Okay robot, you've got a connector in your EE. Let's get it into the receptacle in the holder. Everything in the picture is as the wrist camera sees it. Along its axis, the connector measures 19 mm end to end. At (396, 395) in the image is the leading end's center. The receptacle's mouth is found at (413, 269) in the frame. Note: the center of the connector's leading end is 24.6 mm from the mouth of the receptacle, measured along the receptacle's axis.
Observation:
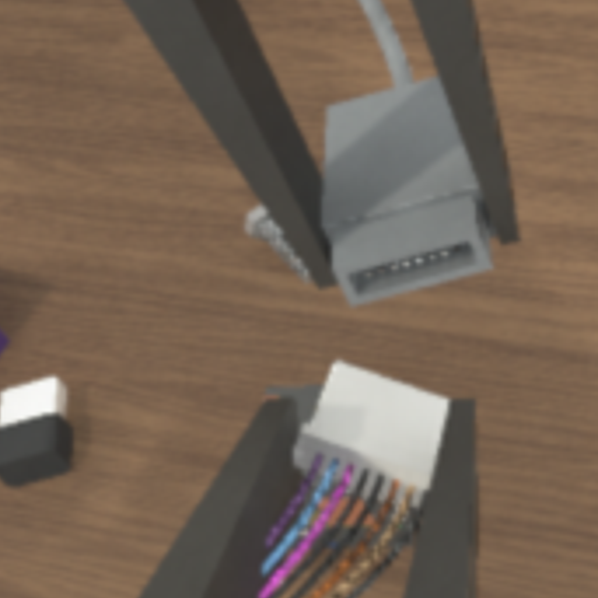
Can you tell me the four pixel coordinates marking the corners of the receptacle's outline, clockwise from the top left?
(346, 274), (469, 240), (479, 263), (357, 296)
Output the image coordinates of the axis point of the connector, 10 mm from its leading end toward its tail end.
(385, 435)
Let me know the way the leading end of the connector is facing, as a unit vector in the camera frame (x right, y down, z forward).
[-0.01, -0.37, 0.93]
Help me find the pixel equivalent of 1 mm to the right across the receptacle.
6.7
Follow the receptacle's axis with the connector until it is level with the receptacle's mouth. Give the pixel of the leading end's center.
(395, 276)
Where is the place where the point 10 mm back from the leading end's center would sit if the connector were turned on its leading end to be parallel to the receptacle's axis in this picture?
(397, 451)
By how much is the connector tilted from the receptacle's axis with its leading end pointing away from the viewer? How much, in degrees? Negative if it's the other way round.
16
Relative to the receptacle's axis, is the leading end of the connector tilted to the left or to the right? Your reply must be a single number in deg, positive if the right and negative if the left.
9
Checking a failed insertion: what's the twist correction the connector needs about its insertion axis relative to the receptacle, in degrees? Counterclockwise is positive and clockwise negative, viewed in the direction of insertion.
37°
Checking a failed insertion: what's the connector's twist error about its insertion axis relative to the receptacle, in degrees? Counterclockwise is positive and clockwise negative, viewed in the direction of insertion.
-37°
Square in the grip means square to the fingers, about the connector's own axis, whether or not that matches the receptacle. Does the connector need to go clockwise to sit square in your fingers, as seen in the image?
No
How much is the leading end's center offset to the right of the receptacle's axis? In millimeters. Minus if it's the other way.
-3
